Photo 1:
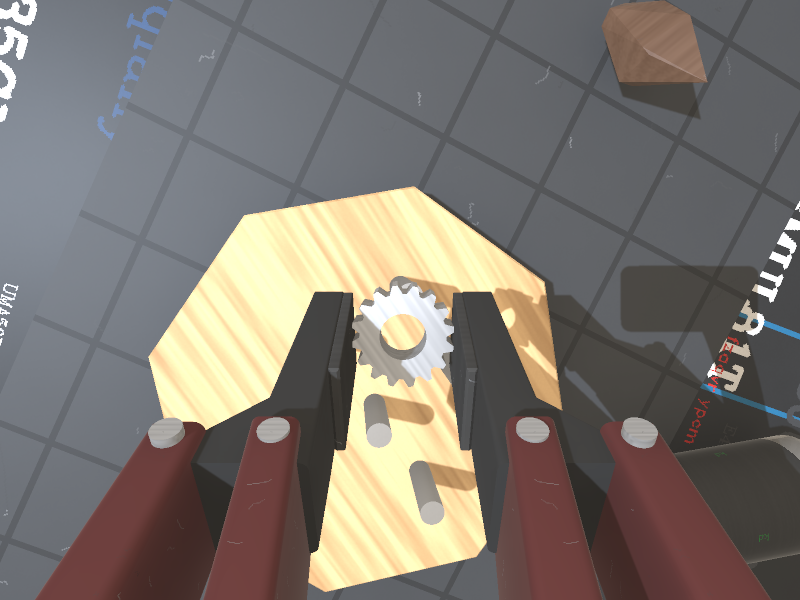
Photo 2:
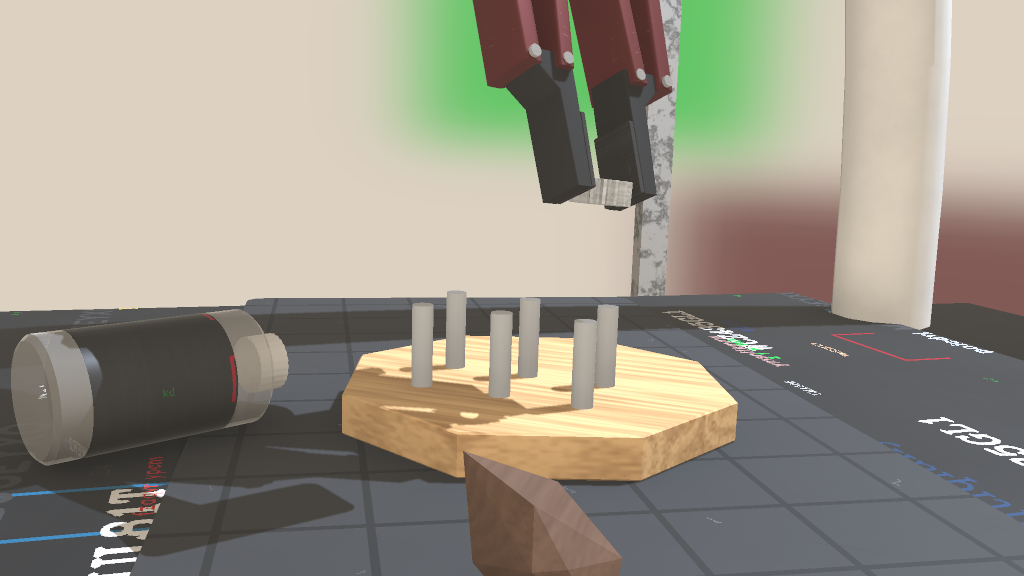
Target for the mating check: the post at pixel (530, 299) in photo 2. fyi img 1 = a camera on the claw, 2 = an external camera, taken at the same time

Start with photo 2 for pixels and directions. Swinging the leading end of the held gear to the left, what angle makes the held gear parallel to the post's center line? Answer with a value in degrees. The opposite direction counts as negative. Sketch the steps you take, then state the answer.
Leading end at (599, 204)
10 mm back along its center line: (602, 176)
If it were straight, that would be at (600, 176)
The difference has a component of 1.5 px to the right
At about 2.75 px/mm, that's 1.5 / 2.75 = 0.5 mm
Its tail end leans asin(0.5 / 10) = 3° that way, so its leading end points to the left
Final answer: -3
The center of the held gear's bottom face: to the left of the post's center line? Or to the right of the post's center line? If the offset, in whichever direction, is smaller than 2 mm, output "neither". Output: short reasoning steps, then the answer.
Leading end at (599, 204), post at (530, 299)
Gap along the axis ≈ 42.5 mm
Pushed straight on, it lands at (594, 318)
Its miss has a component of 64.3 px to the right
Scale that way ≈ 2.55 px/mm
Offset = 64.3 / 2.55 = 25.2 mm
Final answer: right
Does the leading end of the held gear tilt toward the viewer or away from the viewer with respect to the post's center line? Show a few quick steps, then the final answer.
If it were straight, the held gear would be seen about 86° from end-on
It's seen about 91° from end-on
Its tail end leans 91 - 86 = 5° away from the viewer, so its leading end points toward the viewer
Final answer: toward
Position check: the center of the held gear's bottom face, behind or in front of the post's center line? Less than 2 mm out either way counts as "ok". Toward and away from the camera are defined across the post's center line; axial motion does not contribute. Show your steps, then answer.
Photo 2: leading end at (599, 204), post at (530, 299)
Photo 1: leading end at (402, 328), post at (379, 435)
Let g be the gap along the axis, d the offset away from photo 2's camera, and s the offset to the right in photo 2
s ≈ 25.2 mm
In photo 2 it looks 35.6 mm out along the axis: 0.98 g + 0.18 d - 0.01 s = 35.6
In photo 1 it looks 9.3 mm across the axis (right is positive): -0.75 d - 0.66 s = 9.3
Solving: g = 42.9 mm, d = -34.6 mm
Final answer: in front
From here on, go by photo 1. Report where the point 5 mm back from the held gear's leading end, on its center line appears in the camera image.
(402, 333)
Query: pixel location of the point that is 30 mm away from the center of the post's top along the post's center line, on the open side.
(385, 477)
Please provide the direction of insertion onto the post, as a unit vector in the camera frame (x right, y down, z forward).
[-0.10, -0.12, 0.99]
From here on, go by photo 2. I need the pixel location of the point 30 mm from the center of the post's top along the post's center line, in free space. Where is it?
(532, 226)
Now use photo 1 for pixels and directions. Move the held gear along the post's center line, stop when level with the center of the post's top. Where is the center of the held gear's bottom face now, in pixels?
(389, 305)
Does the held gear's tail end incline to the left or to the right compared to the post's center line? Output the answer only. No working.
left
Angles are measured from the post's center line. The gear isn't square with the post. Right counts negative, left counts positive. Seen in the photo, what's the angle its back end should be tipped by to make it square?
-6°
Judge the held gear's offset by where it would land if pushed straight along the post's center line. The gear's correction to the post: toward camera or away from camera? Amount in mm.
Away from camera, 40.5 mm.
